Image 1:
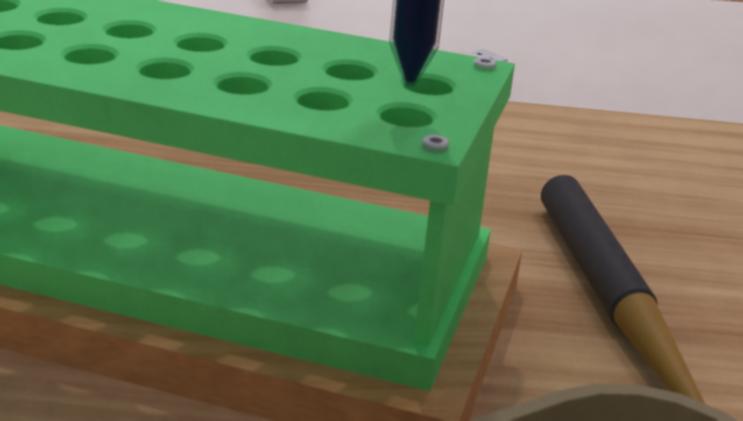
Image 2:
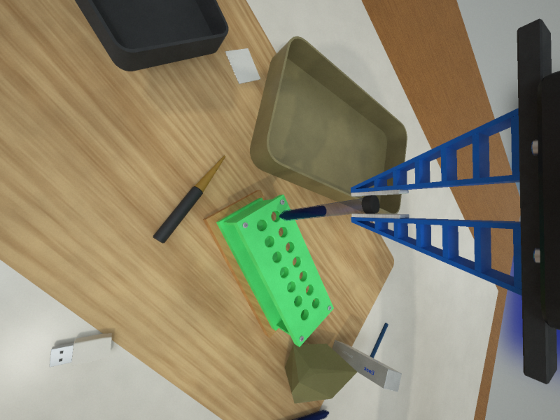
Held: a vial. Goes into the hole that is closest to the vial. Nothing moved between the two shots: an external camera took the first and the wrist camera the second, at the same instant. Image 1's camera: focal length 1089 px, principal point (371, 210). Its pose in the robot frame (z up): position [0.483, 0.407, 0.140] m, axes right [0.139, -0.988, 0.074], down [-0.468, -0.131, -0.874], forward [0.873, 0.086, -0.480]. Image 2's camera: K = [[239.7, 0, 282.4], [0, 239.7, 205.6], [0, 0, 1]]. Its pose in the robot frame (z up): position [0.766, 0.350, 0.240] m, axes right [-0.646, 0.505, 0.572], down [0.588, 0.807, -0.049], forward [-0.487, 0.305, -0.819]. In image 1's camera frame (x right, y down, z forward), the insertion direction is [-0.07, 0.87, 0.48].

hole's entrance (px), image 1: (406, 114)
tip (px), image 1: (409, 84)
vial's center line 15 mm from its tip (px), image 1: (417, 8)
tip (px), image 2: (279, 216)
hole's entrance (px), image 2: (276, 216)
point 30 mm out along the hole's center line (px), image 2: (296, 215)
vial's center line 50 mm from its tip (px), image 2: (322, 210)
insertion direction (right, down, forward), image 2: [-0.57, 0.05, 0.82]
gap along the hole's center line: 6.0 mm
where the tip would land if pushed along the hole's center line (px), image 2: (276, 216)
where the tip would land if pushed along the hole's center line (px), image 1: (407, 114)
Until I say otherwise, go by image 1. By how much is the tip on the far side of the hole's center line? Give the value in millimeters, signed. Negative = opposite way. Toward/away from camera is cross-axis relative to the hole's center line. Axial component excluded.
0.1
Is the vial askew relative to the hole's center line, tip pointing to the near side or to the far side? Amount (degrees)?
far side, 5°
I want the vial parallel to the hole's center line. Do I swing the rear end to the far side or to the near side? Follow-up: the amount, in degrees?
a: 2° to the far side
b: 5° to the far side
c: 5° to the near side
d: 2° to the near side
b
